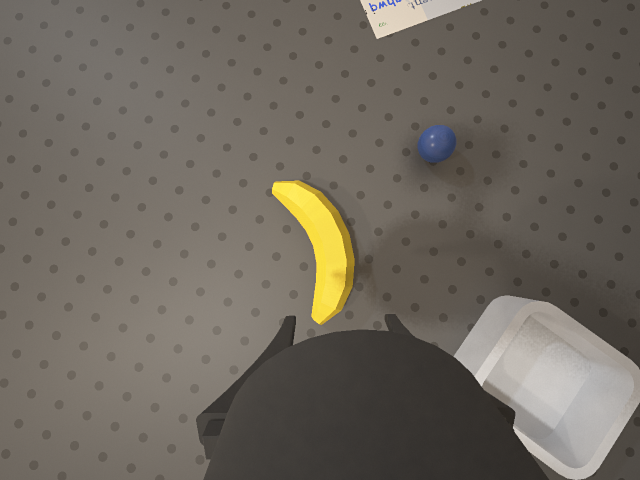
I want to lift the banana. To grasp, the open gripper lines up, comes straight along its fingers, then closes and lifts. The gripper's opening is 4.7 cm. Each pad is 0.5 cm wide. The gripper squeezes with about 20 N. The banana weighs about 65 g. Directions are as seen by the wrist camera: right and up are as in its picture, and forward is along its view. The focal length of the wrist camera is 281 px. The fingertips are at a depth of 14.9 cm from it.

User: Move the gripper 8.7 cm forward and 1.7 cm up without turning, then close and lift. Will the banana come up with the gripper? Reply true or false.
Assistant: true

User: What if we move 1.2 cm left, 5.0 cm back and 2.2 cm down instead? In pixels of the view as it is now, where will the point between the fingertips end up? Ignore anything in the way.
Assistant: (316, 420)

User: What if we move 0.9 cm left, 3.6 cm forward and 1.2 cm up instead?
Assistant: (322, 284)

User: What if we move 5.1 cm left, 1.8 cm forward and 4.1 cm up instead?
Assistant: (252, 241)

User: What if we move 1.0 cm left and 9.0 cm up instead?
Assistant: (320, 149)

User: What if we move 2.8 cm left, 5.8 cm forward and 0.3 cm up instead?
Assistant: (296, 292)

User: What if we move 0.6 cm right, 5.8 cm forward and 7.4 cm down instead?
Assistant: (342, 396)

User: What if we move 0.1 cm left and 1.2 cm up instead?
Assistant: (339, 296)

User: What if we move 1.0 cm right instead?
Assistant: (359, 318)
